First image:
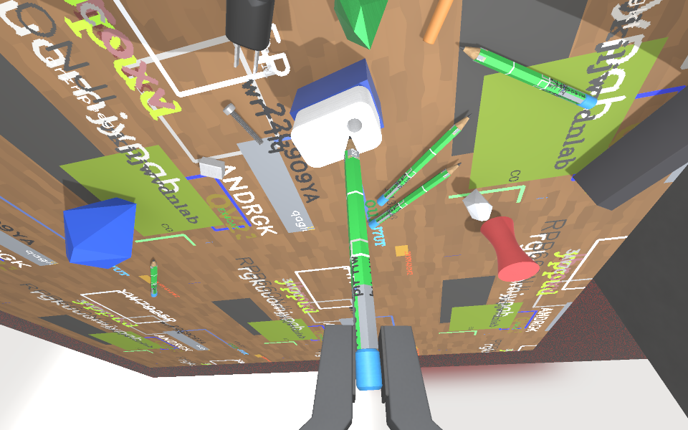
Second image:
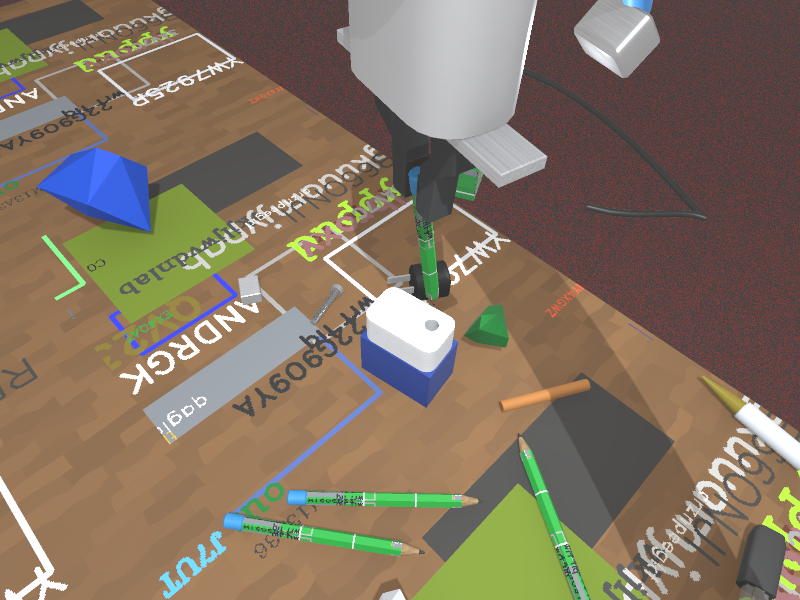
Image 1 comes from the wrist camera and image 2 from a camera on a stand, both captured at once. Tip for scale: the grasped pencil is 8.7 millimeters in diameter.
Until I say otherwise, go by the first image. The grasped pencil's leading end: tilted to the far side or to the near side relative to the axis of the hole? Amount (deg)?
11° to the near side

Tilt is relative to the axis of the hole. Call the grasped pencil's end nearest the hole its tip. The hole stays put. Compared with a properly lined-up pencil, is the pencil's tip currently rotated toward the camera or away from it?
The tip is rotated 11° toward the camera.

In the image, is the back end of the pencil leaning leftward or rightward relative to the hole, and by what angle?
Rightward, 3°

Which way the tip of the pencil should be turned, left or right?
It should be turned to the right.

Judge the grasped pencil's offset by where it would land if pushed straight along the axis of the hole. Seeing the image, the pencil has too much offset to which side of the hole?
The left

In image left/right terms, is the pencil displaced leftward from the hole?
Yes

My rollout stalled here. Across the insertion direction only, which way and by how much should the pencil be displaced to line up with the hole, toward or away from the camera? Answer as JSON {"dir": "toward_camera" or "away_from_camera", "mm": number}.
{"dir": "away_from_camera", "mm": 2.2}

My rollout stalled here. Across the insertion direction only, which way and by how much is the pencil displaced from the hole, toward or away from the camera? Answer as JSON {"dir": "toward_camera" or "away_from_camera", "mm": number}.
{"dir": "toward_camera", "mm": 2.2}
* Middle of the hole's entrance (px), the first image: (354, 125)
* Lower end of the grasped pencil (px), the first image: (349, 136)
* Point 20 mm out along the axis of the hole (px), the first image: (354, 143)
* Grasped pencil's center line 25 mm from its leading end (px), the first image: (352, 170)
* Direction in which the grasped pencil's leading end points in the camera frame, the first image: [-0.04, -0.85, 0.53]
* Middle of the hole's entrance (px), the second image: (431, 325)
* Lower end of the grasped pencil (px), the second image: (433, 305)
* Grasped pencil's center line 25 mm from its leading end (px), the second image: (431, 284)
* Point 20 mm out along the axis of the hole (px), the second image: (433, 305)
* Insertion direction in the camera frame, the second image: [-0.03, 0.63, 0.78]
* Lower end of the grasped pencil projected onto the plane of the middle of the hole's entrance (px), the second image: (432, 320)
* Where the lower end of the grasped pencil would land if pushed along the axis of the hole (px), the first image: (350, 122)

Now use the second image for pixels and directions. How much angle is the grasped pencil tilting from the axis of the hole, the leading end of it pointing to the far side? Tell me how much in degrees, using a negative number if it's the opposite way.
10
